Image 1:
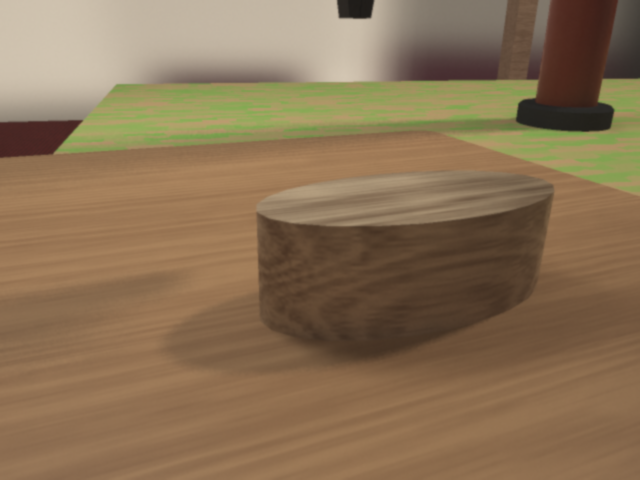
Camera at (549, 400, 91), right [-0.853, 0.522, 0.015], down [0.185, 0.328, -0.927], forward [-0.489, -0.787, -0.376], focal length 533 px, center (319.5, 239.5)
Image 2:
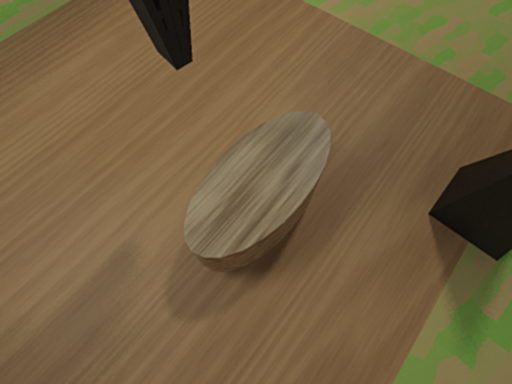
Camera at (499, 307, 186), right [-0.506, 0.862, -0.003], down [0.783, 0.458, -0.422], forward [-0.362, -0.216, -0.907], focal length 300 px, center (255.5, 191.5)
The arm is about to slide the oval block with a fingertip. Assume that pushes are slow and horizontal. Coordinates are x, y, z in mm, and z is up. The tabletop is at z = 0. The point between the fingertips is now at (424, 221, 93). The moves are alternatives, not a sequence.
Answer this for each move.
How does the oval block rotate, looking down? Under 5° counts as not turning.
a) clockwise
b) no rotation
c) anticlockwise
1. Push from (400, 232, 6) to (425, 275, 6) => a
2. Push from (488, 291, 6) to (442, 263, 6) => a
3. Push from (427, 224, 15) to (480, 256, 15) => c
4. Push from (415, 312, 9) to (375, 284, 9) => c
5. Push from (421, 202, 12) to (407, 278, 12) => a
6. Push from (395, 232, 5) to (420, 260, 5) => b
